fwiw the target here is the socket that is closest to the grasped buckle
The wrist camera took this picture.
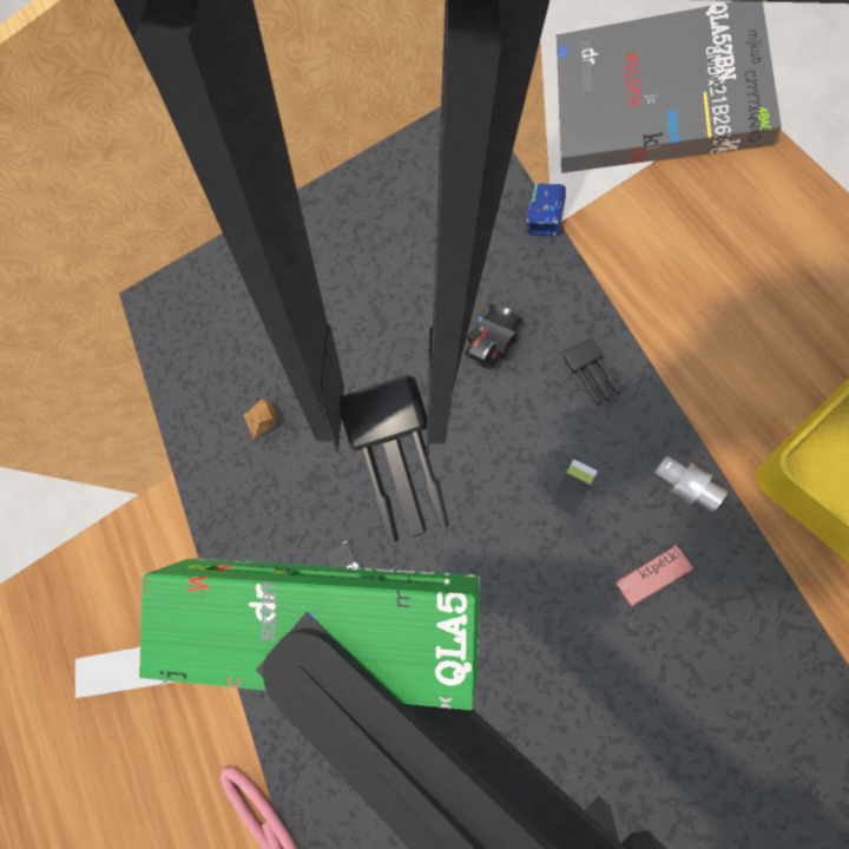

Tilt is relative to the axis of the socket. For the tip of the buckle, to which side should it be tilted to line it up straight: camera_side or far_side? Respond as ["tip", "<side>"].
["tip", "far_side"]

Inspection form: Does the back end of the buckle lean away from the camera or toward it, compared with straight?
The back end leans 3° away from the camera.

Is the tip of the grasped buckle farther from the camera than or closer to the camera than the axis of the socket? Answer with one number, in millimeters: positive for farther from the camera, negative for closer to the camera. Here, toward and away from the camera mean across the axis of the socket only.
-2

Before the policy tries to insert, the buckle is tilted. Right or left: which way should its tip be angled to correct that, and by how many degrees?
Left, 18 degrees

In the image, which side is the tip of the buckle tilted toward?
Right

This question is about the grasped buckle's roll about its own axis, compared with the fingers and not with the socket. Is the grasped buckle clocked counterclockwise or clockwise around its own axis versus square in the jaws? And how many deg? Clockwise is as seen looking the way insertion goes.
11° clockwise

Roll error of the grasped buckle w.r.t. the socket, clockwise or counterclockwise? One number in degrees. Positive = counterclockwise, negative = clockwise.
-2

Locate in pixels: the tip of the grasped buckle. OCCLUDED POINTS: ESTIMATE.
(419, 534)

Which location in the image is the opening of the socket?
(414, 579)

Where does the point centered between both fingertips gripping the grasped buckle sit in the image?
(384, 419)

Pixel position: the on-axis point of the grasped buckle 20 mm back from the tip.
(398, 464)

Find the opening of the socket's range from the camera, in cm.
16.9 cm

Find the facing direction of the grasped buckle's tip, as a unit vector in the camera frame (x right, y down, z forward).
[0.29, 0.95, -0.07]

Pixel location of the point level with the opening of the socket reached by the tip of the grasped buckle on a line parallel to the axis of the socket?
(418, 581)

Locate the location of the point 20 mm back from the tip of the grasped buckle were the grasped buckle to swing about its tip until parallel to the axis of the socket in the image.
(421, 461)
